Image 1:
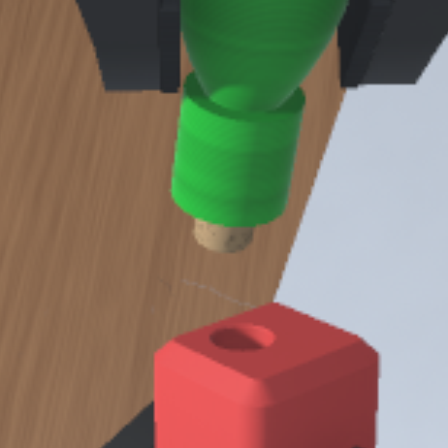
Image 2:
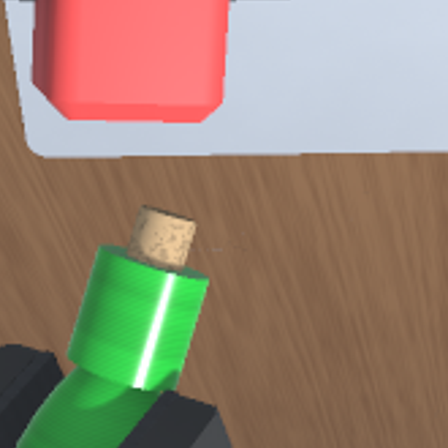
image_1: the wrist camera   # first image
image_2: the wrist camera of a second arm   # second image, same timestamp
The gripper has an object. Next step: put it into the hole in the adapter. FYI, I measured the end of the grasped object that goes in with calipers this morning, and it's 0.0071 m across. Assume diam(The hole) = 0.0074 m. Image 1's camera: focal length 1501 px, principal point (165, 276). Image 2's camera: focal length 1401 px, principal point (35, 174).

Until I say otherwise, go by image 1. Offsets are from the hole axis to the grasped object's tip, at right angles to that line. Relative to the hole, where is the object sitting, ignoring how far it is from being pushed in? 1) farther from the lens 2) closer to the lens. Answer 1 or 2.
1

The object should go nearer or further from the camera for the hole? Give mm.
Nearer, 2.8 mm.
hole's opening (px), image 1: (242, 337)
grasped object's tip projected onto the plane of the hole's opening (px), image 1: (222, 328)

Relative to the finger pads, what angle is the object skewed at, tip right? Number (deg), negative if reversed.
-7
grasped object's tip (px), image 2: (168, 213)

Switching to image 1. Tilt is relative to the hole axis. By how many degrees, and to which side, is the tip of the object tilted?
7° to the left

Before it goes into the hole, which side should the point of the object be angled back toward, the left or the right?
It should be angled back toward the right.
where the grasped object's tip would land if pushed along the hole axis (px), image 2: (174, 114)
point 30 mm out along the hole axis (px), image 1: (243, 96)
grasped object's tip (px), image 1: (222, 237)
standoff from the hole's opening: 11.9 mm

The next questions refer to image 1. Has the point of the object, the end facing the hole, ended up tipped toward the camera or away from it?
Away from it

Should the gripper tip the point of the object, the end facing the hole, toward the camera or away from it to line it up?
Toward the camera
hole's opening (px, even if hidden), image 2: (144, 113)
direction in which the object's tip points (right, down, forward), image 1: [-0.10, 0.81, 0.58]
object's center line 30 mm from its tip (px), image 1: (257, 8)
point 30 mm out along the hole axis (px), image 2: (131, 359)
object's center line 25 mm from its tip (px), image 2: (108, 411)
